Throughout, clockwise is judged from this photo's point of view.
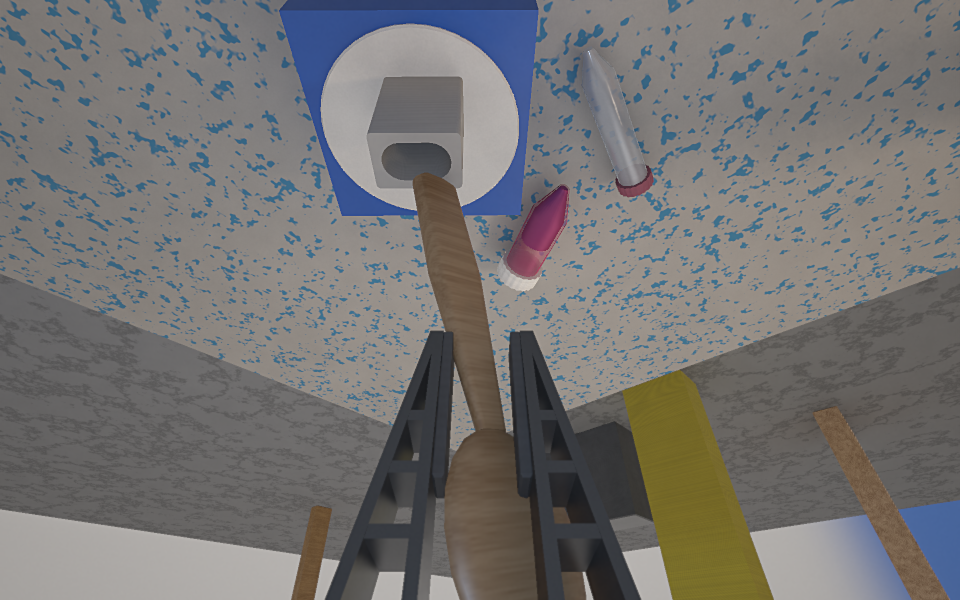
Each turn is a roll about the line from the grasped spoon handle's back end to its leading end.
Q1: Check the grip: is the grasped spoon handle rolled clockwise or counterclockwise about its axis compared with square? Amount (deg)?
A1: clockwise, 32 degrees

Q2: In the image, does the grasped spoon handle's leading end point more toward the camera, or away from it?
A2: away
